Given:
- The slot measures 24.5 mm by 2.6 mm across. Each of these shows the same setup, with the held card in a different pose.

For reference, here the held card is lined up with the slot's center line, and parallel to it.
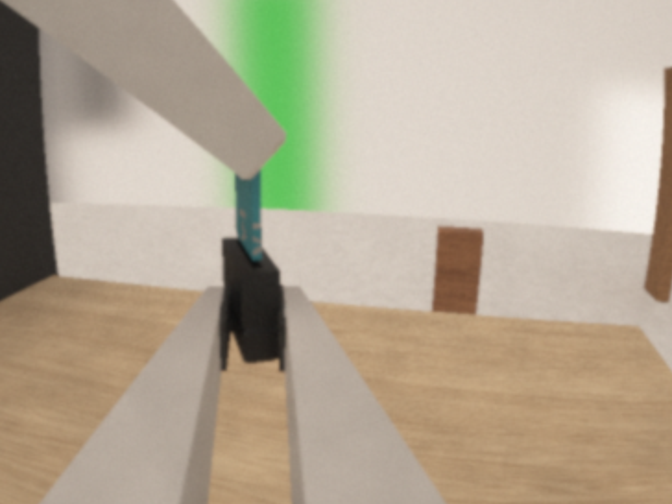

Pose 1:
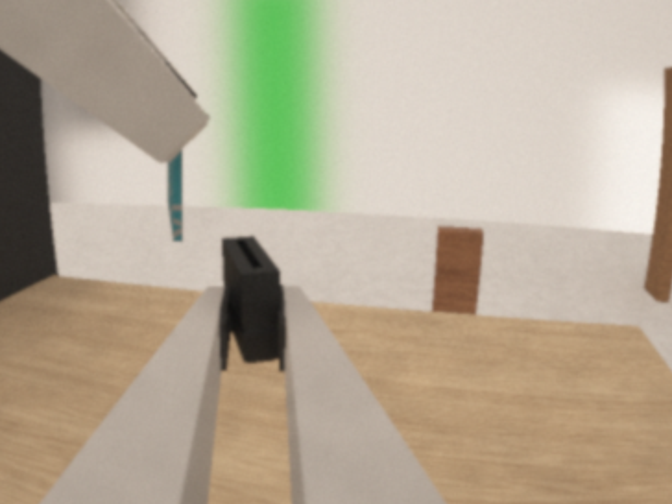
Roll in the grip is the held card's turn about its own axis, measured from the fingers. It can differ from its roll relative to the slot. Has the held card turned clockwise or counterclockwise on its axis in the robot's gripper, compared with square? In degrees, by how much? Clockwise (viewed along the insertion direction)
0°

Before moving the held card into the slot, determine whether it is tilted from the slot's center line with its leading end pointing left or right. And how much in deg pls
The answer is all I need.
left, 3°

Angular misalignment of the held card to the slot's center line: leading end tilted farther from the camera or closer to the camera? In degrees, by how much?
farther, 9°
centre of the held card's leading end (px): (174, 221)
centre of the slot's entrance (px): (248, 252)
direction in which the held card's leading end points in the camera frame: [-0.06, 0.89, 0.45]

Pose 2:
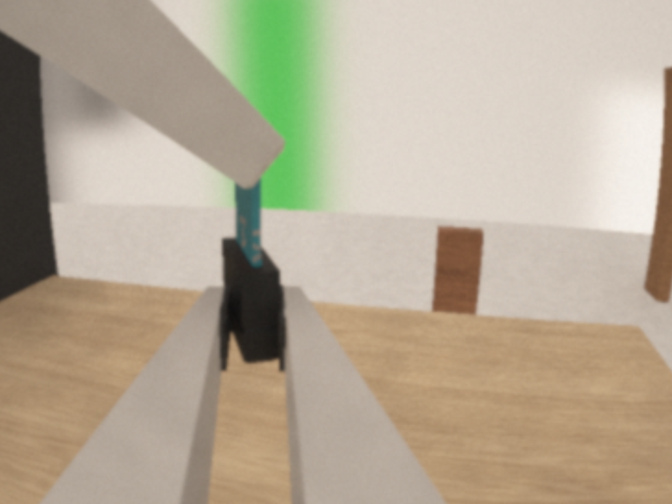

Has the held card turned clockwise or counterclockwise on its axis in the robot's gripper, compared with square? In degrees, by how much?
0°

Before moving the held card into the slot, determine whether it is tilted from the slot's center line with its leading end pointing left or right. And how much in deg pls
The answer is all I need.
0°

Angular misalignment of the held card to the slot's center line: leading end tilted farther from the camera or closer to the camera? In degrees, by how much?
0°
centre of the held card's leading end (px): (247, 252)
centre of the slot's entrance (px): (248, 252)
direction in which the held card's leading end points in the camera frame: [0.01, 0.95, 0.31]

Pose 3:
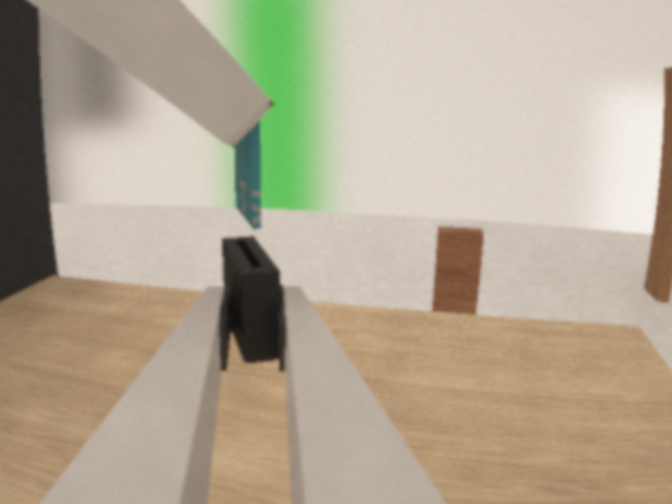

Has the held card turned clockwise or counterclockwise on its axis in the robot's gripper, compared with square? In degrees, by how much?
counterclockwise, 12°

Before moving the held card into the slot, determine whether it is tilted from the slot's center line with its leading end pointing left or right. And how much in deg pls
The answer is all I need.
0°

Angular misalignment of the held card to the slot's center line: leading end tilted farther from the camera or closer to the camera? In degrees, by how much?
0°
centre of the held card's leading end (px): (247, 217)
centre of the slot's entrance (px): (248, 252)
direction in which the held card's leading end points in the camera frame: [0.01, 0.95, 0.31]

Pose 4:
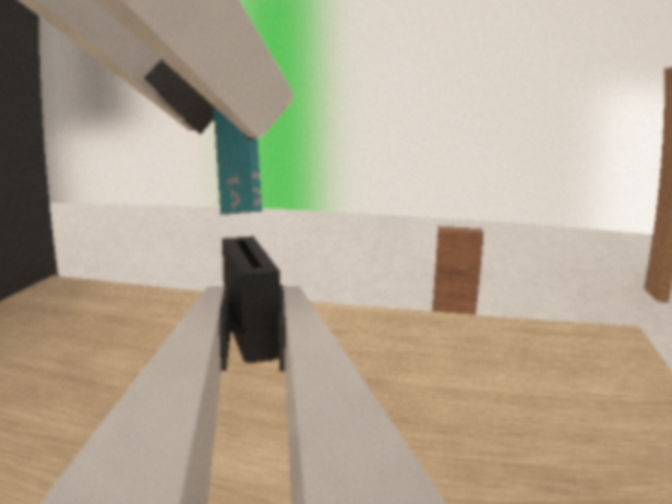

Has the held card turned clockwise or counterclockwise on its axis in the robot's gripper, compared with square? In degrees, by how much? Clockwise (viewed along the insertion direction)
clockwise, 8°

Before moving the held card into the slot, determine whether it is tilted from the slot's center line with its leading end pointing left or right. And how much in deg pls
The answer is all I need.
right, 3°

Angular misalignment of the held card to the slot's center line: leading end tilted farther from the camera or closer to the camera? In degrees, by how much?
closer, 14°
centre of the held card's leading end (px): (239, 213)
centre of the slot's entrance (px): (248, 252)
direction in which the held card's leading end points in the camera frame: [0.07, 0.99, 0.08]
